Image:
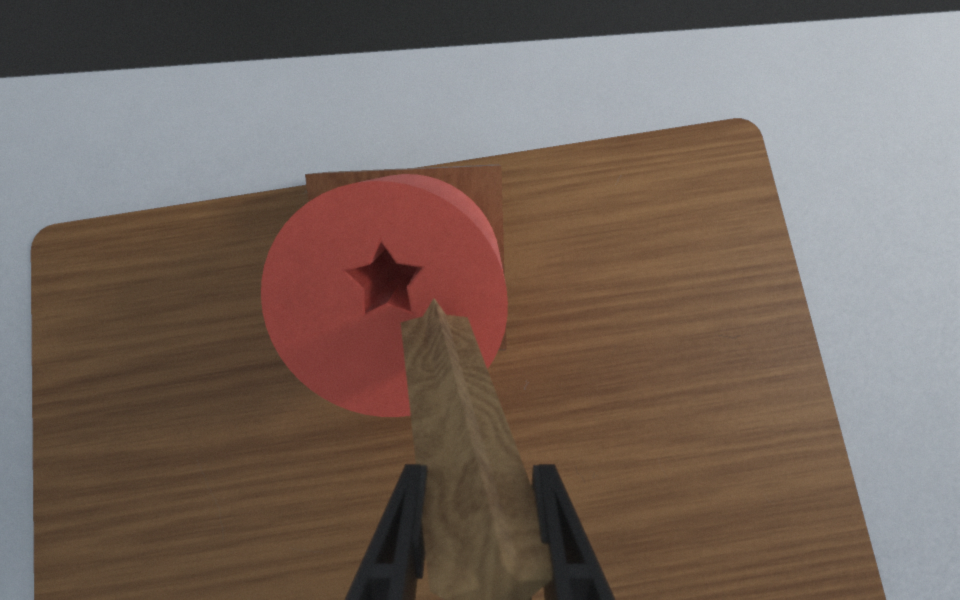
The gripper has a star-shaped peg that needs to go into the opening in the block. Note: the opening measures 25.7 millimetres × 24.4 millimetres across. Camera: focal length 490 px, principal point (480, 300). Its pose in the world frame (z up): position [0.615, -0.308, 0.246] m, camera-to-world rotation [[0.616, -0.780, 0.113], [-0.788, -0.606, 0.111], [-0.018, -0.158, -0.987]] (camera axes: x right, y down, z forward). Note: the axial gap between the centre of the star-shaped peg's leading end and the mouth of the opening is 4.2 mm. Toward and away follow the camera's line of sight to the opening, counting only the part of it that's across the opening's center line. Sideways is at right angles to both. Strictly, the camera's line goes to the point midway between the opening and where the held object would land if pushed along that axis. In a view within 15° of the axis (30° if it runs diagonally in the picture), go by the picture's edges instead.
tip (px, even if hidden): (434, 327)
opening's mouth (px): (384, 281)
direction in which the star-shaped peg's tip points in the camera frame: [-0.19, -0.42, 0.89]
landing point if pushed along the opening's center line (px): (435, 323)
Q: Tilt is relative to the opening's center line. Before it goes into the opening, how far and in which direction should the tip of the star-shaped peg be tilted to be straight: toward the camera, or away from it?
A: 3° away from the camera
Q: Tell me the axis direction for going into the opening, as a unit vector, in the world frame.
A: [0.33, 0.28, -0.90]
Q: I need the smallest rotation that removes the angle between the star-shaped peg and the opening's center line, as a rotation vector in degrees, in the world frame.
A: [-14, 1, -5]
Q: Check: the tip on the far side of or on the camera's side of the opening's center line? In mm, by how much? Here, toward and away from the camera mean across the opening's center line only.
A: 5.7 mm to the far side
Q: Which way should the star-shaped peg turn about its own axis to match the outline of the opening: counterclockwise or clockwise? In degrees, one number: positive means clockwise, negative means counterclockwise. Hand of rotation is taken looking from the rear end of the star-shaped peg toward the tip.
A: -2
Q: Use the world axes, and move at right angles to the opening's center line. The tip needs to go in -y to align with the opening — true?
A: no
